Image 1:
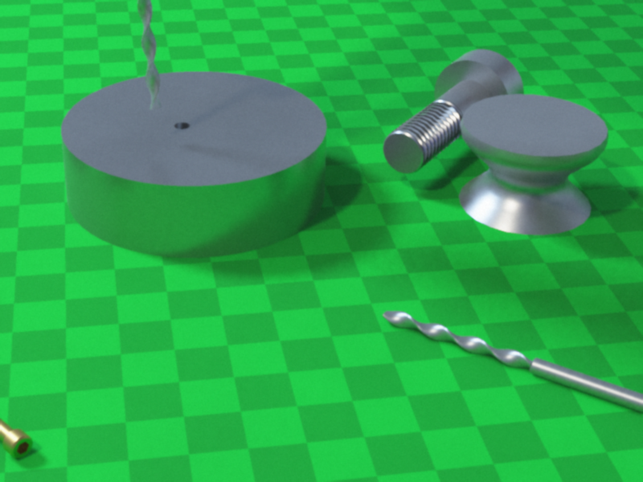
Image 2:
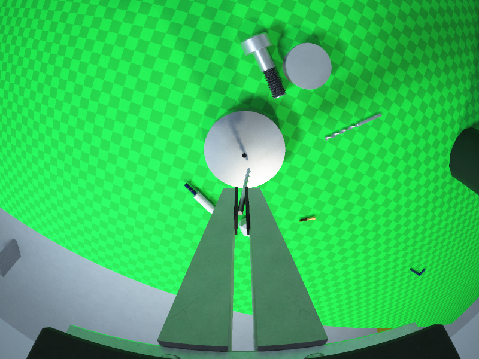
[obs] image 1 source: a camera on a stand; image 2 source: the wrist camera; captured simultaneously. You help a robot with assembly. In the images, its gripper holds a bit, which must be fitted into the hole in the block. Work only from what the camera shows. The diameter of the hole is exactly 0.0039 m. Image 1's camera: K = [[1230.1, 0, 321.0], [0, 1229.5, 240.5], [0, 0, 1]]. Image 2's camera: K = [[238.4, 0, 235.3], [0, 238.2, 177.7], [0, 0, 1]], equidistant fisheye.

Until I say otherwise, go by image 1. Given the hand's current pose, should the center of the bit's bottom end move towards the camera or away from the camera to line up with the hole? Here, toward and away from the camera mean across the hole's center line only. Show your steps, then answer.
Image 1: leading end at (155, 107), hole at (182, 125)
Image 2: leading end at (249, 169), hole at (244, 155)
Let g be the gap along the axis, d the offset away from image 1's camera, and s the offset to the right in image 1
s ≈ -6.1 mm
In image 1 it looks 4.4 mm out along the axis: 0.9 g + 0.43 d = 4.4
In image 2 it looks 3.2 mm across the axis (right is positive): -0.87 d + 0.49 s = 3.2
Solving: g = 8.3 mm, d = -7.1 mm
Answer: away
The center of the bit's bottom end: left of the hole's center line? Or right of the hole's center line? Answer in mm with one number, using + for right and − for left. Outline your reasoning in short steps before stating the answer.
Leading end at (155, 107), hole at (182, 125)
Gap along the axis ≈ 8.3 mm
Pushed straight in, it lands at (157, 139)
Its miss has a component of 25.3 px left
Scale that way ≈ 4.15 px/mm
Offset = 25.3 / 4.15 = 6.1 mm
Answer: -6.1
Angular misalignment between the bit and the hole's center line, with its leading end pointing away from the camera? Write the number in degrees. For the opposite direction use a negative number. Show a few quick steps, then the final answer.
If it were straight, the bit would be seen about 65° from end-on
It's seen about 71° from end-on
Its tail end leans 71 - 65 = 6° away from the camera, so its leading end points towards the camera
Answer: -6
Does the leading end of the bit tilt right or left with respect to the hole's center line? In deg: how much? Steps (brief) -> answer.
Leading end at (155, 107)
20 mm back along its center line: (146, 25)
If it were straight, that would be at (152, 27)
The difference has a component of 5.4 px left
At about 4.41 px/mm, that's 5.4 / 4.41 = 1.2 mm
Its tail end leans asin(1.2 / 20) = 3° that way, so its leading end points right
Answer: right, 3°
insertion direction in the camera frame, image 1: [-0.03, 0.86, 0.51]
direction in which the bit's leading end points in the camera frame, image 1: [0.05, 0.90, 0.43]
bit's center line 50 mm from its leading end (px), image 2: (242, 202)
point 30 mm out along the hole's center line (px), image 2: (244, 170)
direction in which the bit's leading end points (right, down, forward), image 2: [0.13, -0.43, 0.89]
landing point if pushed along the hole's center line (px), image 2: (248, 165)
